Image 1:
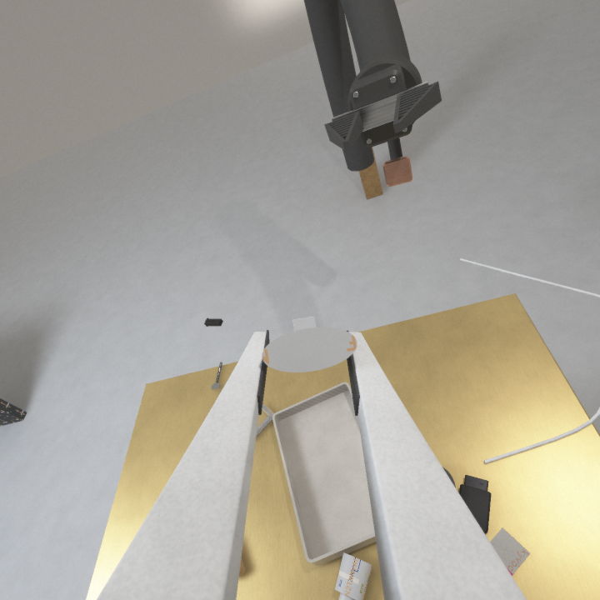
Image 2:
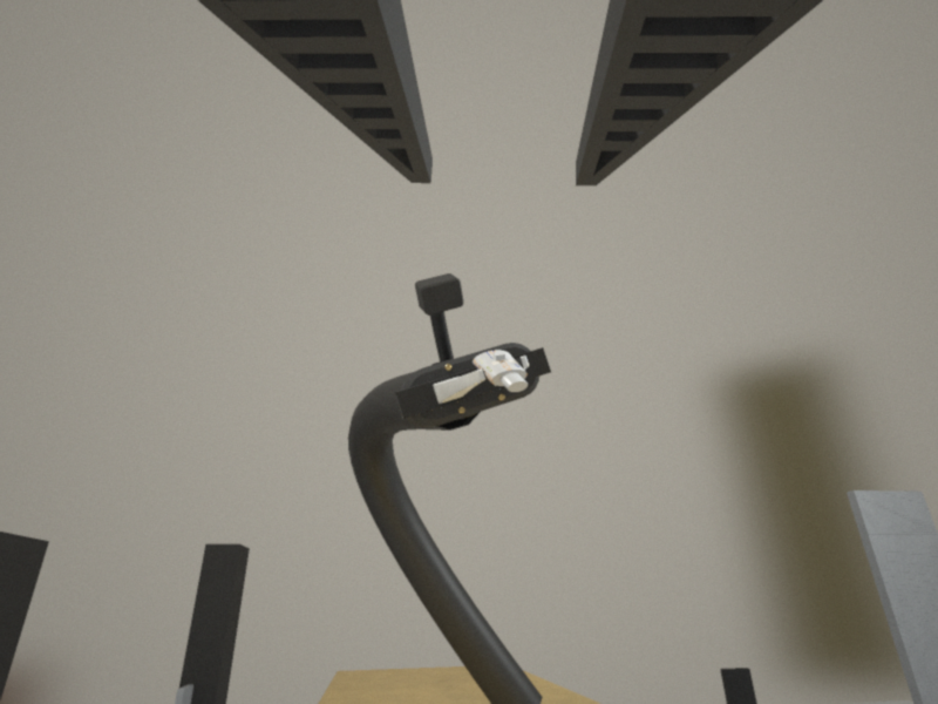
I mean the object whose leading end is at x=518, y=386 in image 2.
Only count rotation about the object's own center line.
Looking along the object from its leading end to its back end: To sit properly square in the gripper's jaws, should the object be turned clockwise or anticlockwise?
anticlockwise

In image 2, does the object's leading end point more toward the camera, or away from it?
toward
